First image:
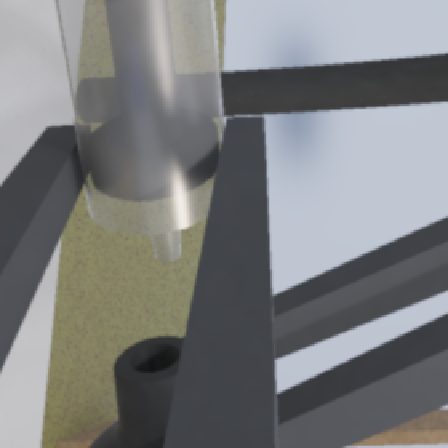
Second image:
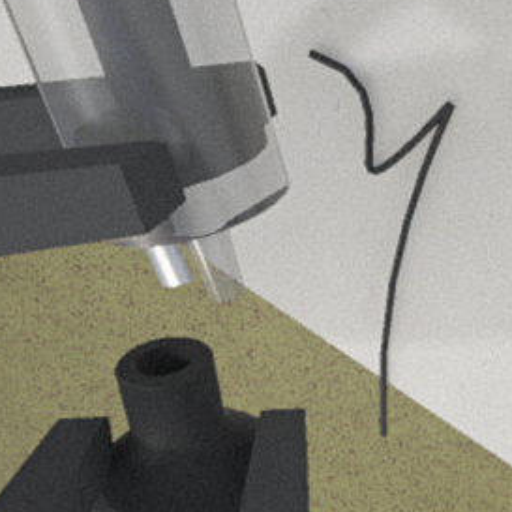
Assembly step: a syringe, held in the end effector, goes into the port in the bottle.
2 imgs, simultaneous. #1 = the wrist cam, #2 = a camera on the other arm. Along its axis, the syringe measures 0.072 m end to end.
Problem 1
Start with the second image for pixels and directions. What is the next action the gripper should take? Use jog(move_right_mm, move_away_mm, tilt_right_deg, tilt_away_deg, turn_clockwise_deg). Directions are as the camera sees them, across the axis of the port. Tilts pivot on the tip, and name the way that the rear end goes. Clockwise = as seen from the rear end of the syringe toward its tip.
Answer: jog(-9.9, 6.9, 8, -4, 0)

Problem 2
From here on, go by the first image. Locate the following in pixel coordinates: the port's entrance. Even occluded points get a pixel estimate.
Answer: (155,357)

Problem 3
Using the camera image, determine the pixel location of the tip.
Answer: (168,255)

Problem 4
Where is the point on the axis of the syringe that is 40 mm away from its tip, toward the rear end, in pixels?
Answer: (142,46)

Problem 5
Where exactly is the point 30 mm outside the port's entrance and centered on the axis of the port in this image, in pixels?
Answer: (139,188)

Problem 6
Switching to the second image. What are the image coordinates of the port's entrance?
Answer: (164,360)

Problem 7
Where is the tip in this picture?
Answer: (228,294)

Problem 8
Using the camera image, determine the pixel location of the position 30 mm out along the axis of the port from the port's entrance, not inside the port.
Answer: (116,154)

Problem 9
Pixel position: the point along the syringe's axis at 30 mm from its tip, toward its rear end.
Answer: (145,60)

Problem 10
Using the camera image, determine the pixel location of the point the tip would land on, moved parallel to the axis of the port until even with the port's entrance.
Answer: (242,372)

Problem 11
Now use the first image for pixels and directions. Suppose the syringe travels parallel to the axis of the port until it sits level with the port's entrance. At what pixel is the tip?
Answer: (173,317)
